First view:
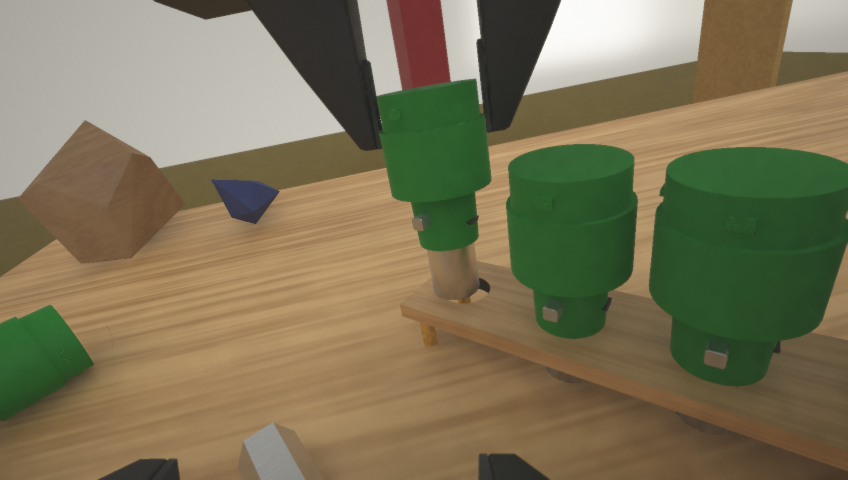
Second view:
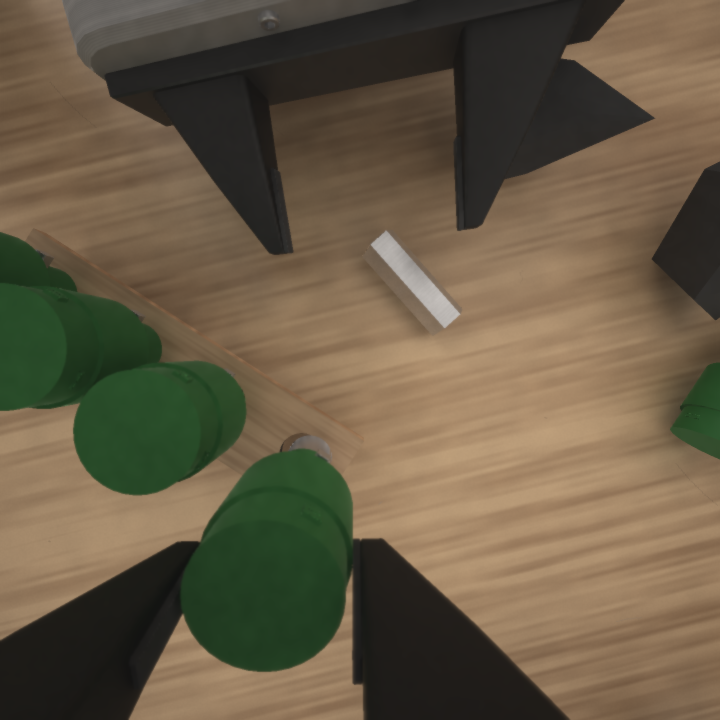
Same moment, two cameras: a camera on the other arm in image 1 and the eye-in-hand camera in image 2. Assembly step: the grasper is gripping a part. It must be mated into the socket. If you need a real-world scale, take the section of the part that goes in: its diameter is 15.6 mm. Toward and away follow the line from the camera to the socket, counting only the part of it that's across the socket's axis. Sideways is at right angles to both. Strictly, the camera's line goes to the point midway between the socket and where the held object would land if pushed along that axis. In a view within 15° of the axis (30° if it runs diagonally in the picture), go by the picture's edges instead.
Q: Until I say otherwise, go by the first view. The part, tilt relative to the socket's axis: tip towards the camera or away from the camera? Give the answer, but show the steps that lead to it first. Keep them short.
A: If it were straight, the part would be seen about 56° from end-on
It's seen about 61° from end-on
Its back end leans 61 - 56 = 5° away from the camera, so its tip points towards the camera
Final answer: Towards
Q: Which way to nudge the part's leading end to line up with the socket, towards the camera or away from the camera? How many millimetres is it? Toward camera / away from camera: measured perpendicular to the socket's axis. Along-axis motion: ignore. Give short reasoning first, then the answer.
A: The first view: tip at (456, 288), socket at (466, 289)
The second view: tip at (310, 455), socket at (301, 455)
Let g be the gap along the axis, d the offset away from the first view's camera, and s the offset to the right in the first view
s ≈ -3.1 mm
In the first view it looks 0.7 mm out along the axis: 0.83 g + 0.56 d + 0.01 s = 0.7
In the second view it looks -1.1 mm out along the axis: 0.32 g + 0.8 d + 0.5 s = -1.1
Solving: g = 0.7 mm, d = 0.3 mm
Final answer: Towards, 0.3 mm
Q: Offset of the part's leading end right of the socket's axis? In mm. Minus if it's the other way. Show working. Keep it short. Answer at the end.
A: Tip at (456, 288), socket at (466, 289)
Gap along the axis ≈ 0.7 mm
Pushed straight in, it lands at (457, 290)
Its miss has a component of 9.3 px left
Scale that way ≈ 2.97 px/mm
Offset = 9.3 / 2.97 = 3.1 mm
Final answer: -3.1
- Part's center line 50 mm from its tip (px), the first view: (433, 140)
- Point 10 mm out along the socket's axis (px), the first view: (462, 263)
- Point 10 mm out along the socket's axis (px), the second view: (296, 464)
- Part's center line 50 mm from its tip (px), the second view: (281, 544)
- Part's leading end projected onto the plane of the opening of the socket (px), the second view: (310, 455)
